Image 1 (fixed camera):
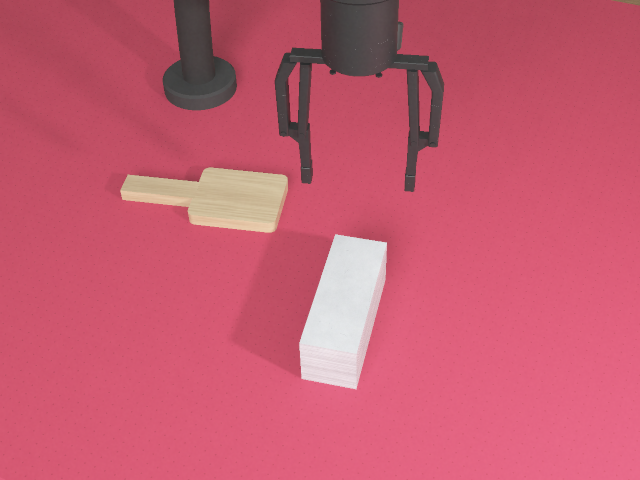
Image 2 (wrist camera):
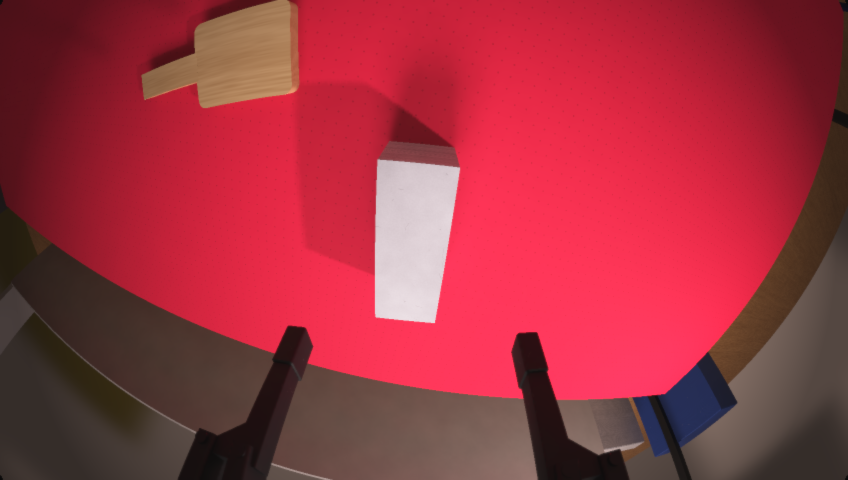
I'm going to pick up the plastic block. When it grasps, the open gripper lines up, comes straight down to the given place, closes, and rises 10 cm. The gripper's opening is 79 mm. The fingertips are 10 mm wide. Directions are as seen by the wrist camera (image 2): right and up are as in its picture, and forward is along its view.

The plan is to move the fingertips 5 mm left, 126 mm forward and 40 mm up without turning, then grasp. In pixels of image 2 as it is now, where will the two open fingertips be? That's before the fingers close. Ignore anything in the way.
[360, 238] and [460, 238]

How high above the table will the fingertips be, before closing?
30 mm

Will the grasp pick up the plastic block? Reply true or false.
true

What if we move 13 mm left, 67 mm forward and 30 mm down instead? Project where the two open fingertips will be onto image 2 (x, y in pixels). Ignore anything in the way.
[332, 348] and [459, 354]

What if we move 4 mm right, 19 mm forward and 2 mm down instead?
[334, 329] and [510, 332]
